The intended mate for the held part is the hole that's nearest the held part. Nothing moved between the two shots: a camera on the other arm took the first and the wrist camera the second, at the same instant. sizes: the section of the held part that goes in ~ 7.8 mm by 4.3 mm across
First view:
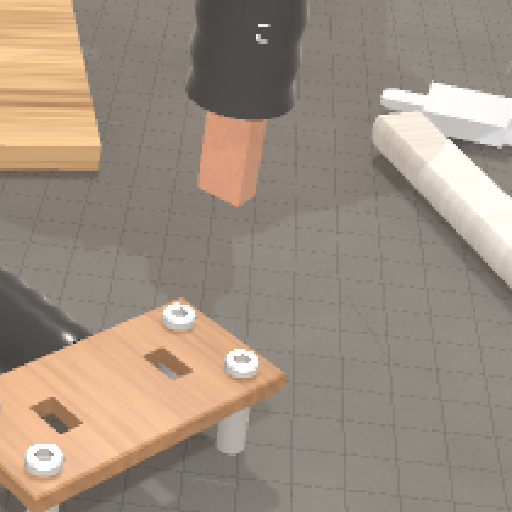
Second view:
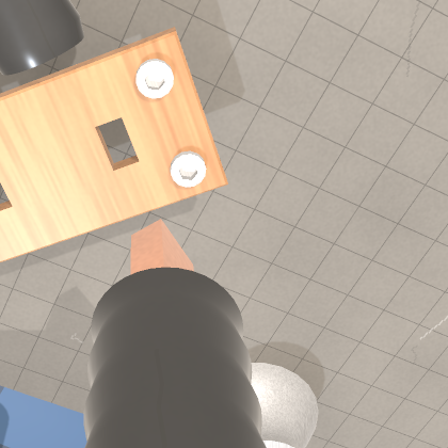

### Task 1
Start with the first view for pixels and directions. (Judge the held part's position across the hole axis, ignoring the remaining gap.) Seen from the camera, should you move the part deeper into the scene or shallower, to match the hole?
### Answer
Shallower
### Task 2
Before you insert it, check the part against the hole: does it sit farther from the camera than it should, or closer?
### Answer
Farther
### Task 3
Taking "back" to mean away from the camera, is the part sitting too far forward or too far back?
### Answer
too far back
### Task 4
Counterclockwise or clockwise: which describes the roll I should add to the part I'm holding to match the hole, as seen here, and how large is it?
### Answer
Clockwise, 12°.
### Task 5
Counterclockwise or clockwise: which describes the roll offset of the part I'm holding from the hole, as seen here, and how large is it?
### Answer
Counterclockwise, 12°.
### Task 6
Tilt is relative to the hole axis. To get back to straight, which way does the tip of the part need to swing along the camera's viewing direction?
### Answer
Toward the camera
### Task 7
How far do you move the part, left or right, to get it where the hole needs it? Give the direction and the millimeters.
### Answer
6 mm left
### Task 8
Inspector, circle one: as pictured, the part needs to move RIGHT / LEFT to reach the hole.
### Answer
Left
